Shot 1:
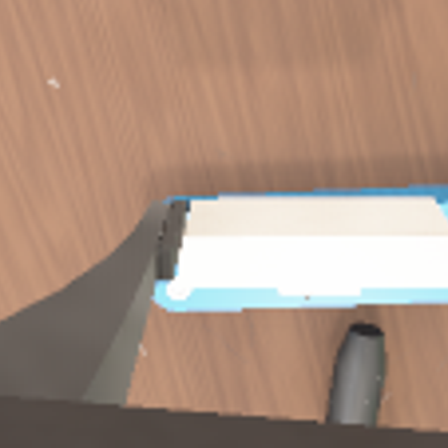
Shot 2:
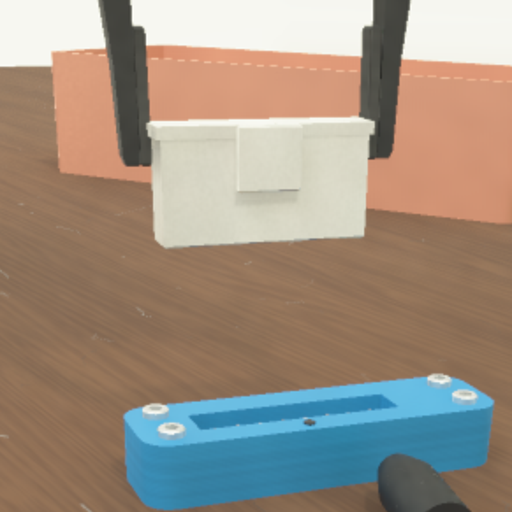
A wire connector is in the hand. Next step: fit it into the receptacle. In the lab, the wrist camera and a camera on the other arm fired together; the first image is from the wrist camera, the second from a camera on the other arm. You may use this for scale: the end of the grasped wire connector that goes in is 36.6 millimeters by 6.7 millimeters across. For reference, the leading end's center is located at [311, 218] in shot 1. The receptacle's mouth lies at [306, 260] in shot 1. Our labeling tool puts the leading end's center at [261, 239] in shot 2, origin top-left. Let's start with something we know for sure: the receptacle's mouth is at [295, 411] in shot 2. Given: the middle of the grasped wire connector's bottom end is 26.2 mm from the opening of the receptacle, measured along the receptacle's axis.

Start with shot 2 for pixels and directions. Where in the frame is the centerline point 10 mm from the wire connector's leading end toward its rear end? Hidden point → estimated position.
[261, 179]
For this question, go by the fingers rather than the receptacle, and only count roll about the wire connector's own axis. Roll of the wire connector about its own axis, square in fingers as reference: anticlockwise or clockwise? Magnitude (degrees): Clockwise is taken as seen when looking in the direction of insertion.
4 degrees anticlockwise
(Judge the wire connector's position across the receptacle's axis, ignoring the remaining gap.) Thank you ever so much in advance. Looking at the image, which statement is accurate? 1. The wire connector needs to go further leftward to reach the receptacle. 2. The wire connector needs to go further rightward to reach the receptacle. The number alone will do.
2
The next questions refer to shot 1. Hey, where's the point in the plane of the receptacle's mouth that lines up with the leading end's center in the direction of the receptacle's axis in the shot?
[300, 174]
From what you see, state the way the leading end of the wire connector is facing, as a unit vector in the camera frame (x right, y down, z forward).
[0.05, -0.28, 0.96]
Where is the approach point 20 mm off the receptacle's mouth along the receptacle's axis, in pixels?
[314, 302]
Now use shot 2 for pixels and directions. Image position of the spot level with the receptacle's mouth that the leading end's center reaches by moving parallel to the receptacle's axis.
[259, 382]
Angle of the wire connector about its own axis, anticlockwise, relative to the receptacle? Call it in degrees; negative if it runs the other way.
-2
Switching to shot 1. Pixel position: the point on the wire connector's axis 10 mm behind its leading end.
[315, 240]
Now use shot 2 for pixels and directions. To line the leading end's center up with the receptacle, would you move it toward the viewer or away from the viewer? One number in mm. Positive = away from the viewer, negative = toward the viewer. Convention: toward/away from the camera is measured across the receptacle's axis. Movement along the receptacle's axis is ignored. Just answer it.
-15.0
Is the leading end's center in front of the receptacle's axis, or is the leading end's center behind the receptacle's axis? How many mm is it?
15.0 mm behind
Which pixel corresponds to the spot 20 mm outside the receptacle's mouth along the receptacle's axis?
[298, 297]
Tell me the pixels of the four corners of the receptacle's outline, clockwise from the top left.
[187, 415], [380, 393], [399, 406], [200, 430]
